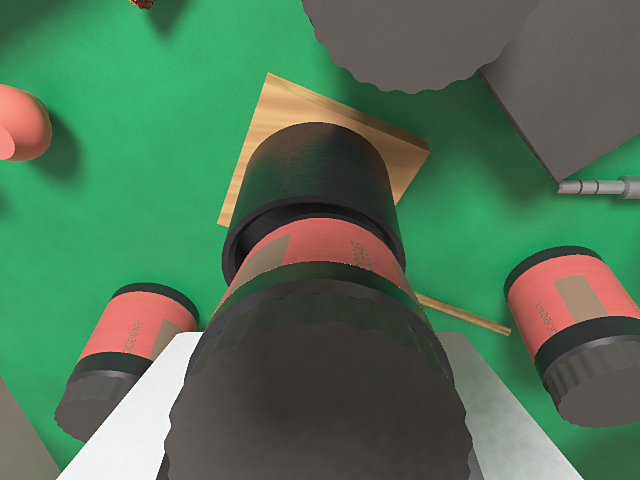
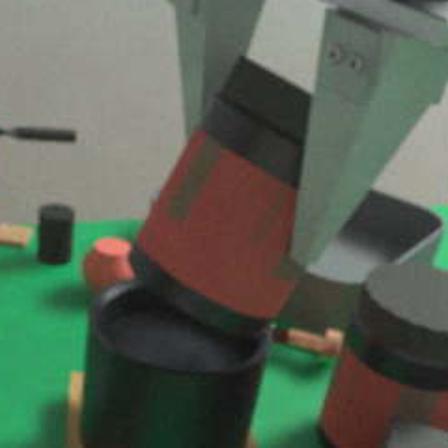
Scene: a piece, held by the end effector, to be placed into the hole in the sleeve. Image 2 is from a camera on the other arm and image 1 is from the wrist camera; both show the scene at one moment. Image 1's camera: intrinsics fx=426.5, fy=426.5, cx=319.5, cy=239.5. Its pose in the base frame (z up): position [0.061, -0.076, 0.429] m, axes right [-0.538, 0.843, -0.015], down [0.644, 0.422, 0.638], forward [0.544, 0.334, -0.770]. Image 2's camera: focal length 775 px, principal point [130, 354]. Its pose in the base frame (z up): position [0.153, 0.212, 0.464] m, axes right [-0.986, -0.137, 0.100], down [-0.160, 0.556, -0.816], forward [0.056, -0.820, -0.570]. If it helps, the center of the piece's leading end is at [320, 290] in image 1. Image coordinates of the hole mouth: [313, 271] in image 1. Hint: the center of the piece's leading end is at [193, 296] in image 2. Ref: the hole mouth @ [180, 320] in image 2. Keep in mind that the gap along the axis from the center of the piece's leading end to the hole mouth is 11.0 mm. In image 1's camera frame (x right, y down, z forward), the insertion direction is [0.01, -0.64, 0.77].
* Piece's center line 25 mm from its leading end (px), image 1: [320, 324]
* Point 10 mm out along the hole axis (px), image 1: [312, 292]
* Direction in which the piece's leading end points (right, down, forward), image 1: [0.01, -0.27, 0.96]
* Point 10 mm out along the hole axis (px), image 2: [184, 296]
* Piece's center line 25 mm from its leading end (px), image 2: [230, 234]
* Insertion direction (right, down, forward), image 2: [-0.10, 0.82, 0.57]
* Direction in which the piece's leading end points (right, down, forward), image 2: [-0.46, 0.81, 0.36]
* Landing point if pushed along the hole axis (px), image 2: [188, 323]
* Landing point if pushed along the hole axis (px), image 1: [321, 268]
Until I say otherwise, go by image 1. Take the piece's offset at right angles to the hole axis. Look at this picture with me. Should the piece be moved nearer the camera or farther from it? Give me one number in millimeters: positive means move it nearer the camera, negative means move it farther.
-2 mm
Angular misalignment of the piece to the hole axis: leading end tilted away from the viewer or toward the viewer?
Away
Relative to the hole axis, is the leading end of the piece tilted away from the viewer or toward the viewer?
Away
